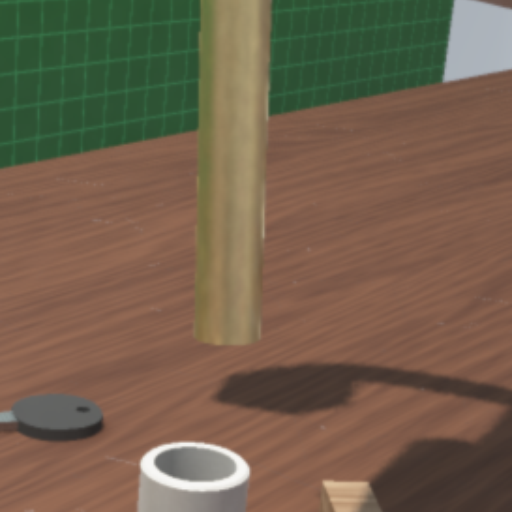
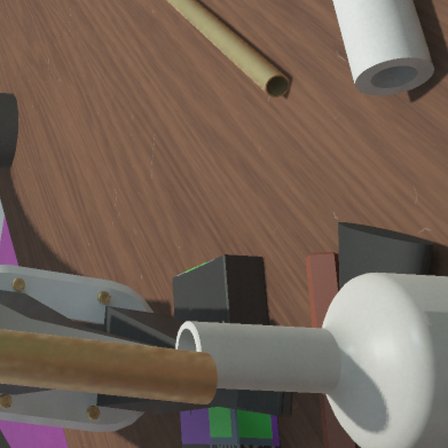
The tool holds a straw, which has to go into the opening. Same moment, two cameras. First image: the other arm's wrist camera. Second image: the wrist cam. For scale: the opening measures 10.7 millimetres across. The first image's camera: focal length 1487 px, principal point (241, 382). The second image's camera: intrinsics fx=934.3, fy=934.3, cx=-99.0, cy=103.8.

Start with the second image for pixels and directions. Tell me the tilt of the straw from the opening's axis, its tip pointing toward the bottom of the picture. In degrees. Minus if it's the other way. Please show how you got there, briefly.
Tip at (204, 378)
30 mm back along its center line: (52, 361)
If it were straight, that would be at (47, 370)
The difference has a component of 9.4 px toward the top of the picture
At about 5.65 px/mm, that's 9.4 / 5.65 = 1.7 mm
Its back end leans asin(1.7 / 30) = 3° that way, so its tip points toward the bottom of the picture
=> 3

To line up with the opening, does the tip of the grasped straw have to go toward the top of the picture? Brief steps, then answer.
Tip at (204, 378), opening at (186, 353)
Gap along the axis ≈ 7.5 mm
Pushed straight in, it lands at (243, 380)
Its miss has a component of 23.7 px toward the bottom of the picture
Scale that way ≈ 5.12 px/mm
Offset = 23.7 / 5.12 = 4.6 mm
=> yes

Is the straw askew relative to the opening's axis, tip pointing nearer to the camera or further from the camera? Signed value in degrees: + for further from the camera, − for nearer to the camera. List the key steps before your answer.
Tip at (204, 378)
30 mm back along its center line: (52, 361)
If it were straight, that would be at (47, 370)
The difference has a component of 4.3 px nearer to the camera
At about 1.34 px/mm, that's 4.3 / 1.34 = 3.2 mm
Its back end leans asin(3.2 / 30) = 6° that way, so its tip points further from the camera
=> 6

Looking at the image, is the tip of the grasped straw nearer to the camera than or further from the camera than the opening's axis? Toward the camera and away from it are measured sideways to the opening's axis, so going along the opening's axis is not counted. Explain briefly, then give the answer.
The second image: tip at (204, 378), opening at (186, 353)
The first image: tip at (227, 337), opening at (195, 463)
Let g be the gap along the axis, d the offset away from the second image's camera, and s the offset downward in the second image
s ≈ 4.6 mm
In the second image it looks -3.0 mm out along the axis: 0.93 g + 0.37 d = -3.0
In the first image it looks 18.3 mm out along the axis: 0.91 g - 0.42 d + 0.03 s = 18.3
Solving: g = 7.5 mm, d = -27.0 mm
=> nearer
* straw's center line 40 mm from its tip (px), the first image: (234, 49)
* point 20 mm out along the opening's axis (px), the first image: (208, 315)
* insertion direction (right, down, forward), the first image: [-0.09, 0.93, 0.37]
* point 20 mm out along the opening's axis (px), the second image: (96, 349)
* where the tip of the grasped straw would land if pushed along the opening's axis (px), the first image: (223, 386)
